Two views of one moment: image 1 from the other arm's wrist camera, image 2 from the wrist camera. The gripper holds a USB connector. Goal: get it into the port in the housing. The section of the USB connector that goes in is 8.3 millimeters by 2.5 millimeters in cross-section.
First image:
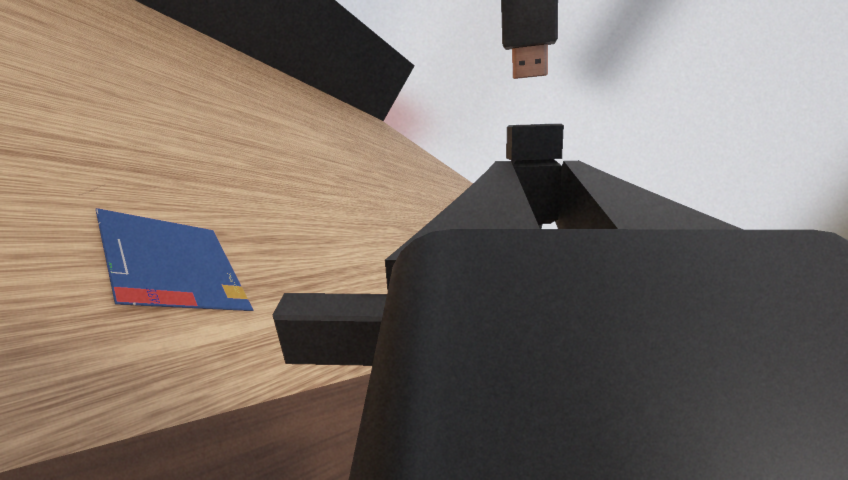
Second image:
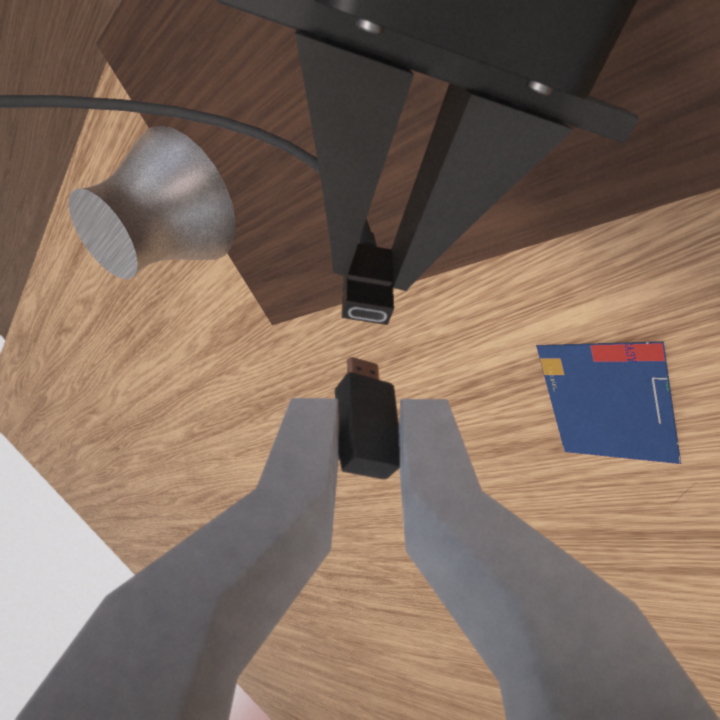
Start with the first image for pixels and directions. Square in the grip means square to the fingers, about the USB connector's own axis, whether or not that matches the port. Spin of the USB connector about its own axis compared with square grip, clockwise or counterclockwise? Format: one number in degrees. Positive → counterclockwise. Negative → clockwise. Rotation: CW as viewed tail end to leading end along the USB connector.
-28
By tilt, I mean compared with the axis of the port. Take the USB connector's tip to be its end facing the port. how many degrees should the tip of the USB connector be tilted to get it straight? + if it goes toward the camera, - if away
+3°
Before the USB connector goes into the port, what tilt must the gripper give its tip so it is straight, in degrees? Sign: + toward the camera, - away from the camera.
+3°
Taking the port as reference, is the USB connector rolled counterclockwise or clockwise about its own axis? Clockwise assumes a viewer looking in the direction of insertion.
Clockwise
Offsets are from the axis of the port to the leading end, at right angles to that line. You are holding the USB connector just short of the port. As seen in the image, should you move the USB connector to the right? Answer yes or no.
Yes
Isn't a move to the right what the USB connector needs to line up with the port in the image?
Yes
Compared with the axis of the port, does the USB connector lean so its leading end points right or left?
Right
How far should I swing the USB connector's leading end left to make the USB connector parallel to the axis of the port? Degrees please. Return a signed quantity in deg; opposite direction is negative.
3
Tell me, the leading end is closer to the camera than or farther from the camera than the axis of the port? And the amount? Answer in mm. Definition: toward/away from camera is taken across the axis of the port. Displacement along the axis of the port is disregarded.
5.1 mm farther
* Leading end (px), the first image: (530, 77)
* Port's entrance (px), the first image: (534, 124)
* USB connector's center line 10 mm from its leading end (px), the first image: (529, 31)
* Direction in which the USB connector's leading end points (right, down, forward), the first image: [0.09, 0.95, 0.30]
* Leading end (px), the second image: (362, 362)
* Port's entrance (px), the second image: (367, 314)
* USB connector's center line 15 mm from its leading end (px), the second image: (366, 414)
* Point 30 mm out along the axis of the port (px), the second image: (367, 419)
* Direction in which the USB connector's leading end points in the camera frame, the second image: [-0.06, -0.77, 0.64]
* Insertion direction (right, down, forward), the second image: [0.01, -0.79, 0.62]
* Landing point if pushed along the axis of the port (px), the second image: (362, 328)
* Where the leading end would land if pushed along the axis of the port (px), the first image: (528, 124)
